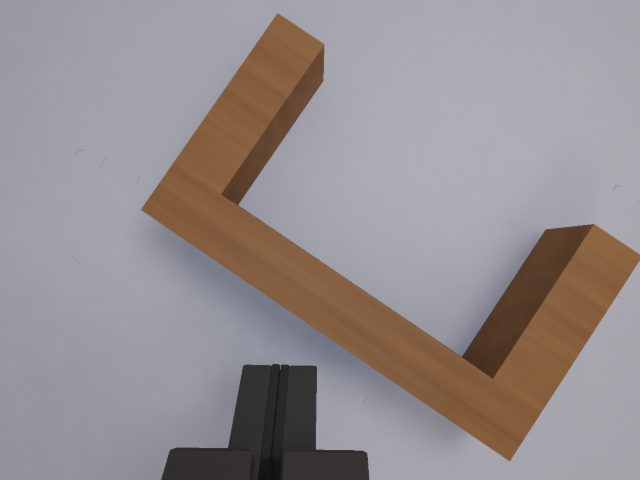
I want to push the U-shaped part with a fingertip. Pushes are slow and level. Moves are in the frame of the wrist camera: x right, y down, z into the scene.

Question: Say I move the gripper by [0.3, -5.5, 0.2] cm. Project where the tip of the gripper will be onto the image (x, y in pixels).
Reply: [294, 195]

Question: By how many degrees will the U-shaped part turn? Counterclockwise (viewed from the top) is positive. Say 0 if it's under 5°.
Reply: -27

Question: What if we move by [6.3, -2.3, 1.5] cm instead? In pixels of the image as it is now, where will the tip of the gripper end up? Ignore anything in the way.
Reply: [482, 299]

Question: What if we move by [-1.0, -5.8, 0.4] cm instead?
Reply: [248, 185]

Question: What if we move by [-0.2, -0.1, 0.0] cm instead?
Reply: [273, 381]
